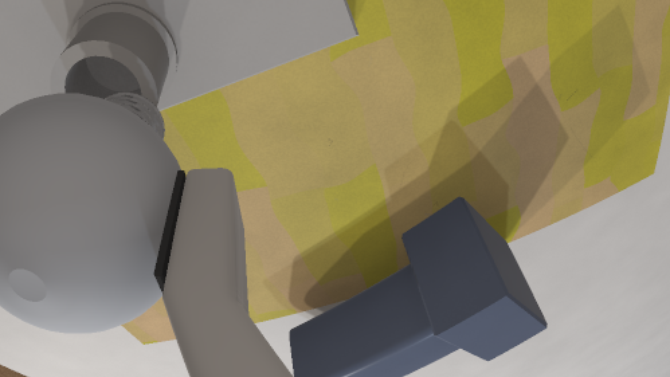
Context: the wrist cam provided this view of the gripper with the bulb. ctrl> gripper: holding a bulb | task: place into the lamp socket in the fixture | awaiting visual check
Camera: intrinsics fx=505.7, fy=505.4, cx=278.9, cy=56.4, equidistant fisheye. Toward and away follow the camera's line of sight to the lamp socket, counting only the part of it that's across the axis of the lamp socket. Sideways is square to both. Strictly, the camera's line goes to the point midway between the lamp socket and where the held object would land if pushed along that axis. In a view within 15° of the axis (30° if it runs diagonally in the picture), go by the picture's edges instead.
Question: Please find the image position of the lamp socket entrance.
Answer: [102, 92]
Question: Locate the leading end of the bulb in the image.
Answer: [130, 125]
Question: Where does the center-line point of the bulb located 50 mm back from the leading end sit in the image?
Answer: [47, 252]
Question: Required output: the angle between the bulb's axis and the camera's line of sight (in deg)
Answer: 26°
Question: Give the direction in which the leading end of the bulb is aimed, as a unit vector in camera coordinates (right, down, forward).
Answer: [-0.03, -0.23, 0.97]
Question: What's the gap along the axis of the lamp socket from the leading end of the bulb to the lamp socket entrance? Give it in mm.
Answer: 2 mm
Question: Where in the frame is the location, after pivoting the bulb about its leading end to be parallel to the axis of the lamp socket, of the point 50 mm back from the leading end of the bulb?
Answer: [70, 302]
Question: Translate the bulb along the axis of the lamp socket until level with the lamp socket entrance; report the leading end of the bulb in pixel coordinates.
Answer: [131, 122]
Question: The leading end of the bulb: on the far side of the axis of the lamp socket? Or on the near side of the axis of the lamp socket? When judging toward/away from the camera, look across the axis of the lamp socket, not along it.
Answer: Far side
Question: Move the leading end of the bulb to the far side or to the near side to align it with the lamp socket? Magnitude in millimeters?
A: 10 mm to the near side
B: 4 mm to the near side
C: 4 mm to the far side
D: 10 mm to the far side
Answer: B
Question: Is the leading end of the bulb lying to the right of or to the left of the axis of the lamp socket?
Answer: Right
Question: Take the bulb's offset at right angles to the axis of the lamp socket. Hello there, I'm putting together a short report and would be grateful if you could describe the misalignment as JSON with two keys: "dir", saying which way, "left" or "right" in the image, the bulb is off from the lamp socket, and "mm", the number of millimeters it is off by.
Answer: {"dir": "right", "mm": 9}
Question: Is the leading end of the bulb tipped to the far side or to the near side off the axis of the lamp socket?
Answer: Far side
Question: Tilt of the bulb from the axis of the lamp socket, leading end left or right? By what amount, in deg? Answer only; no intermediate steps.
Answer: Right, 7°
